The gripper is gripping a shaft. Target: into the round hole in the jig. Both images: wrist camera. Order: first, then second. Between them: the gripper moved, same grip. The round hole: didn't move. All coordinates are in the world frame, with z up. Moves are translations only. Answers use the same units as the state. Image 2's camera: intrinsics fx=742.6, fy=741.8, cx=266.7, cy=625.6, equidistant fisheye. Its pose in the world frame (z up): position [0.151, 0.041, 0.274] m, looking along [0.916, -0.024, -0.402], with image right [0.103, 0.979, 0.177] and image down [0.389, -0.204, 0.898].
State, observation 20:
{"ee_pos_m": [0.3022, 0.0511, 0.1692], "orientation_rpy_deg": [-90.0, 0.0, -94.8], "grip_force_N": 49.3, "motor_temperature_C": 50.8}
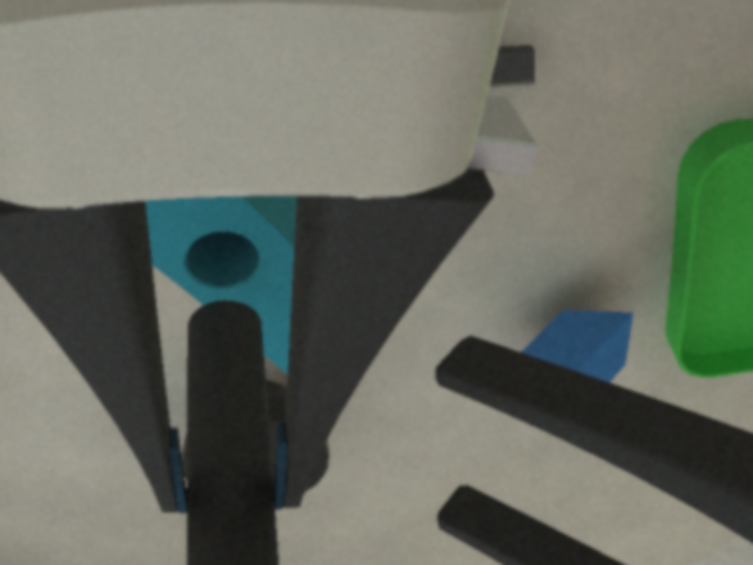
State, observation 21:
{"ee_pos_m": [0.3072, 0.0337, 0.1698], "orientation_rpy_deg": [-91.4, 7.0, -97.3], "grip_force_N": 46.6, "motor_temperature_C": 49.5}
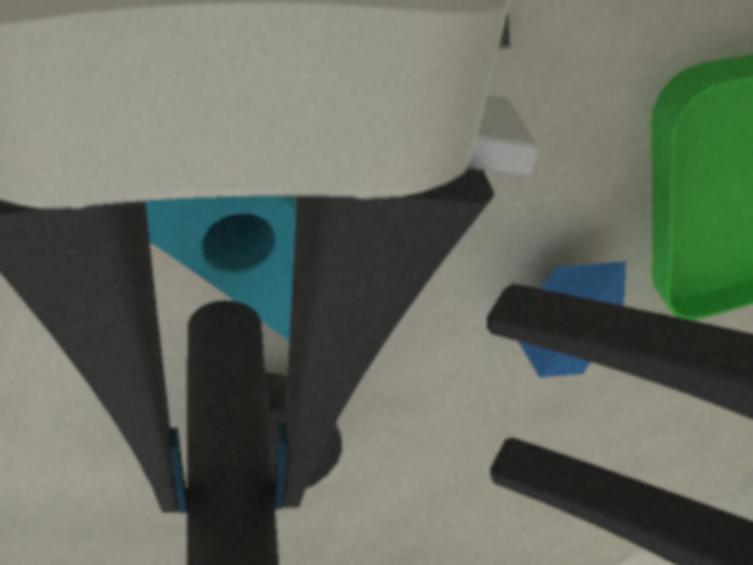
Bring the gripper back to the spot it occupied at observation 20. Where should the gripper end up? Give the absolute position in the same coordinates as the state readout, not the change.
[0.3022, 0.0511, 0.1692]
